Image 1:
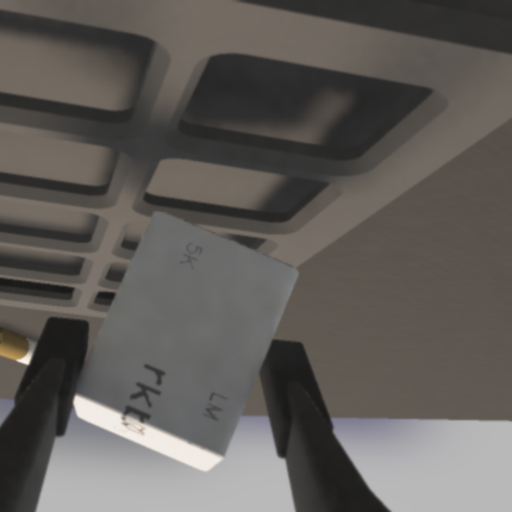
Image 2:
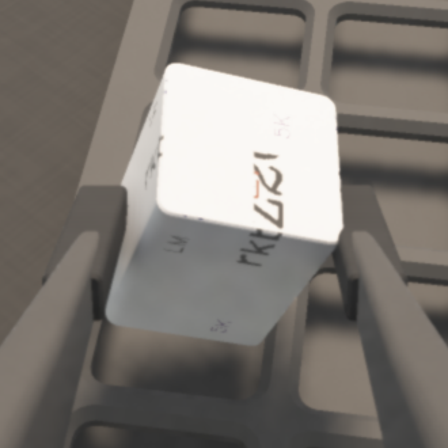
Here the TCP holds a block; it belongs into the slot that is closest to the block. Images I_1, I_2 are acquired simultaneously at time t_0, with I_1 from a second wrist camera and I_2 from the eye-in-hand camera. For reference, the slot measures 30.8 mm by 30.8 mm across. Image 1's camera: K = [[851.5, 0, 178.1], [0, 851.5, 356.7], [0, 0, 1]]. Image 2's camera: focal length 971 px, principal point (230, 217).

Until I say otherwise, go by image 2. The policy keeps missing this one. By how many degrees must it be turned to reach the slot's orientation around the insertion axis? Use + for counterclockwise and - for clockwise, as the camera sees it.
-8°
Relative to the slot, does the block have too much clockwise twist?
No.
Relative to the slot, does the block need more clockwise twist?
Yes.
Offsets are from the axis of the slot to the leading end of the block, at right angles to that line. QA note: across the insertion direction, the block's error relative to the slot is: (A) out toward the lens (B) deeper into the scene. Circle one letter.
B
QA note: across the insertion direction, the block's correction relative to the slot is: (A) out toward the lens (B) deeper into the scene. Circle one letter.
A
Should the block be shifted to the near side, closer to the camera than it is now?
Yes
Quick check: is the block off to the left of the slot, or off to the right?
It's off to the right.
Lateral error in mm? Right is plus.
1.3 mm
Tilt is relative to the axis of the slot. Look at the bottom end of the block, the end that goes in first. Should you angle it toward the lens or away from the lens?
toward
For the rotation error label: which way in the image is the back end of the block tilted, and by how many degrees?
Right, 17°
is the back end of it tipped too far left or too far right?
right
